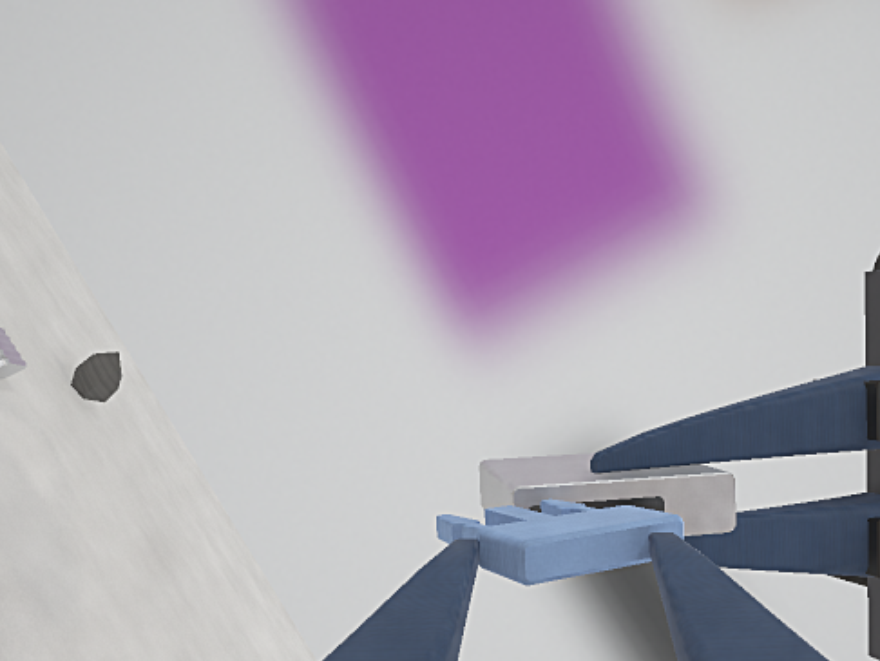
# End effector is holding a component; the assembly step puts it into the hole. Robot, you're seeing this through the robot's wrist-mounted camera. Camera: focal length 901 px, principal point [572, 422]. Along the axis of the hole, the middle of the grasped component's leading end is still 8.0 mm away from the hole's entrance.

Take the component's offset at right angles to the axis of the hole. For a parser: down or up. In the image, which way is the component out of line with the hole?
up
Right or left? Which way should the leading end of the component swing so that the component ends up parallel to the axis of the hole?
Right
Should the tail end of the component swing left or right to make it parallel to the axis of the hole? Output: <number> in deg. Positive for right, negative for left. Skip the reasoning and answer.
-18.1
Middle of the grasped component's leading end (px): [497, 518]
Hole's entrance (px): [597, 514]
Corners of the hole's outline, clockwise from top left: [527, 506], [664, 496], [664, 522], [529, 533]
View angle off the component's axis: 27.7 deg
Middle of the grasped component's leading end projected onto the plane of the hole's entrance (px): [492, 512]
